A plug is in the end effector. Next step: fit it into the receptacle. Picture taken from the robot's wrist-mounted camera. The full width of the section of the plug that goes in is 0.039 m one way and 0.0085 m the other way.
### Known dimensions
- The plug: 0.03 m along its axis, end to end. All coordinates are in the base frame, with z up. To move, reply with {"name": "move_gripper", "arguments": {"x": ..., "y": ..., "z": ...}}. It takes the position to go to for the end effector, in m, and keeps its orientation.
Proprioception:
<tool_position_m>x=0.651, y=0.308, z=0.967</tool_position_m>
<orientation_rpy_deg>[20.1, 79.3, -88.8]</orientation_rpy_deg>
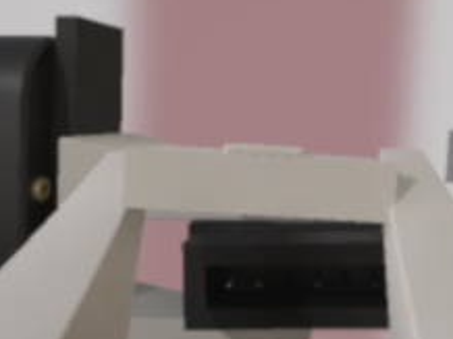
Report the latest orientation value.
[20.1, 79.3, -88.8]

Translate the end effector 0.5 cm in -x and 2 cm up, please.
{"name": "move_gripper", "arguments": {"x": 0.646, "y": 0.308, "z": 0.987}}
